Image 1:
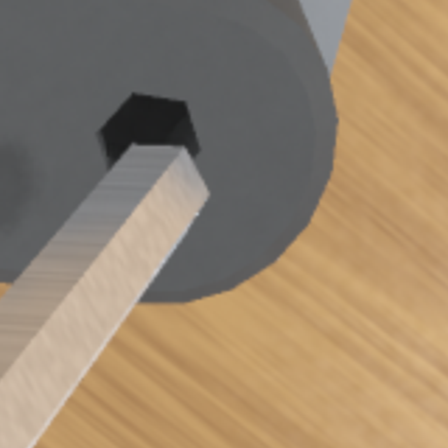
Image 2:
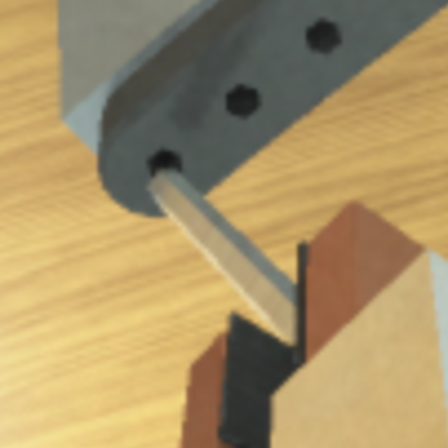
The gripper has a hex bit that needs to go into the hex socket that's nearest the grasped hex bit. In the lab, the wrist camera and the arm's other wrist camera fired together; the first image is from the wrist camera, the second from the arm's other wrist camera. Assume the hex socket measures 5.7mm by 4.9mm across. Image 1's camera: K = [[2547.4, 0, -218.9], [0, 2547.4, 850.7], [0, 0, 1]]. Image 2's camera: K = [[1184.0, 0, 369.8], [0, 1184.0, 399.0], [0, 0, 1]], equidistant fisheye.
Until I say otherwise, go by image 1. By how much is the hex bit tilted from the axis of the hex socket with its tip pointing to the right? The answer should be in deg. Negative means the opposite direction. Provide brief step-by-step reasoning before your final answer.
Tip at x=158, y=189
20 mm back along its center line: x=59, y=316
If it were straight, that would be at x=194, y=353
The difference has a component of 123.2 px to the left
At about 23.04 px/mm, that's 123.2 / 23.04 = 5.3 mm
Its back end leans asin(5.3 / 20) = 15° that way, so its tip points to the right
Answer: 15
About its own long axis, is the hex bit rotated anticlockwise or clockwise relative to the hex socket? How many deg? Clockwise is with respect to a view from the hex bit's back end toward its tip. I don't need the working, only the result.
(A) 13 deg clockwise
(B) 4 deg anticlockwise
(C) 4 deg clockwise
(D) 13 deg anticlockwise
D
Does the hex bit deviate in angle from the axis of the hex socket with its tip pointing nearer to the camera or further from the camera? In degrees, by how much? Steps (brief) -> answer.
Tip at x=158, y=189
20 mm back along its center line: x=59, y=316
If it were straight, that would be at x=194, y=353
The difference has a component of 59.7 px nearer to the camera
At about 21.02 px/mm, that's 59.7 / 21.02 = 2.8 mm
Its back end leans asin(2.8 / 20) = 8° that way, so its tip points further from the camera
Answer: Further, 8 deg
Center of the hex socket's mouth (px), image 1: x=148, y=142
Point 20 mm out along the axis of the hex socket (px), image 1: x=180, y=291
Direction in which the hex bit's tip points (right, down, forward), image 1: [0.34, -0.49, 0.80]
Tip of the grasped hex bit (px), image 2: x=165, y=186
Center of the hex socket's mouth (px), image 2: x=165, y=165
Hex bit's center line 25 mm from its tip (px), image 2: x=215, y=236
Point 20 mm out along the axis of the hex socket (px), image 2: x=167, y=229
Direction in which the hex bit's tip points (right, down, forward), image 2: [-0.40, -0.41, 0.82]
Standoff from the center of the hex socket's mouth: 6.9 mm
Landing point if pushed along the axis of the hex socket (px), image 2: x=165, y=165
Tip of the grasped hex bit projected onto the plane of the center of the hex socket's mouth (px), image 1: x=148, y=142
